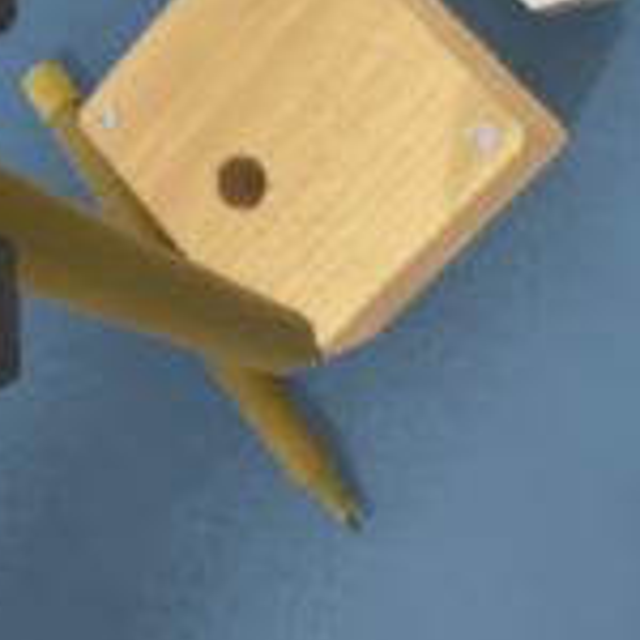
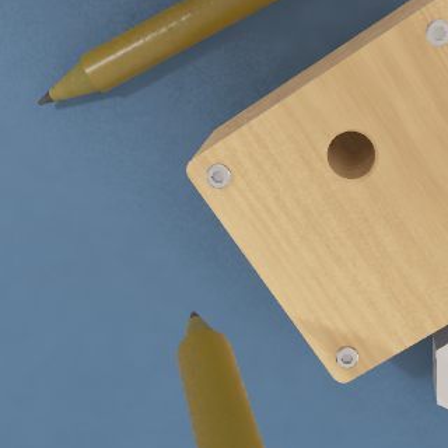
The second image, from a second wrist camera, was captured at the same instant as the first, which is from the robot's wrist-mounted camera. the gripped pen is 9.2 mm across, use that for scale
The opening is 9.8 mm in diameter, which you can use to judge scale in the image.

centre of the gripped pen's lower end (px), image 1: [320, 355]
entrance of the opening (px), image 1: [239, 184]
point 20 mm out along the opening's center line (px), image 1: [183, 188]
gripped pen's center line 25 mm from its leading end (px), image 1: [255, 330]
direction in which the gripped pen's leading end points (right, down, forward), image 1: [0.16, 0.29, 0.94]
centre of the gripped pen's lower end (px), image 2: [193, 313]
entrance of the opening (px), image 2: [351, 155]
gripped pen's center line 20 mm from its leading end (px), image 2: [208, 369]
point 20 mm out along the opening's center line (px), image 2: [350, 178]
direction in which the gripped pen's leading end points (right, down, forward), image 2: [-0.29, -0.48, 0.83]
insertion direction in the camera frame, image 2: [-0.02, -0.39, 0.92]
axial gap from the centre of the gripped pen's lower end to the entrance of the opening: 30 mm
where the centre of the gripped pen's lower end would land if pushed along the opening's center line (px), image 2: [217, 260]
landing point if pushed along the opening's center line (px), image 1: [391, 324]
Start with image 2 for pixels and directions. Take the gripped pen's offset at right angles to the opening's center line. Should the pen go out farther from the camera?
No
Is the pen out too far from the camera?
Yes
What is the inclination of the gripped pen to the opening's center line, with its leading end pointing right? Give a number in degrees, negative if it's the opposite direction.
-17
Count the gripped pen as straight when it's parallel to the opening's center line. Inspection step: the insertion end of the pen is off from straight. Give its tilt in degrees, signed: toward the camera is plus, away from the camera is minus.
2°
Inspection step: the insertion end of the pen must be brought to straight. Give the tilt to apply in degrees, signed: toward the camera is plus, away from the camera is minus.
-2°
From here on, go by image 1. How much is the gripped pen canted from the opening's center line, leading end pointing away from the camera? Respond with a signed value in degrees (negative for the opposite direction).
7
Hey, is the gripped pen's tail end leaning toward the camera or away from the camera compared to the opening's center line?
toward
